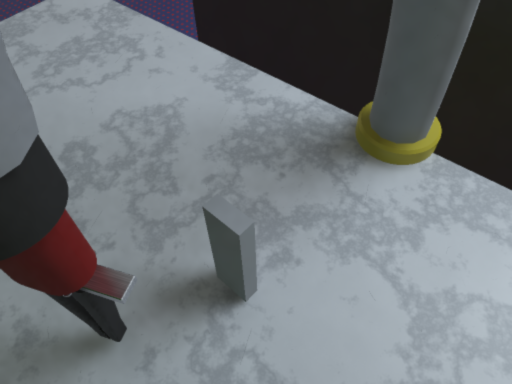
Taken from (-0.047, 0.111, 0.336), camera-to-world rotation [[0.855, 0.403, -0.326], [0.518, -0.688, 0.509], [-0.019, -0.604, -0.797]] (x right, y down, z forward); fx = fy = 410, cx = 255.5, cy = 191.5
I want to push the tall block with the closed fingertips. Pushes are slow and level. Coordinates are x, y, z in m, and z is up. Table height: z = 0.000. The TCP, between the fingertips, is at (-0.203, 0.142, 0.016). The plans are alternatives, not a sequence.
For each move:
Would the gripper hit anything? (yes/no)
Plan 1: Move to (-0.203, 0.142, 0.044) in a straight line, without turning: no
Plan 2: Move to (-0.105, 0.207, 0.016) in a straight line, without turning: no
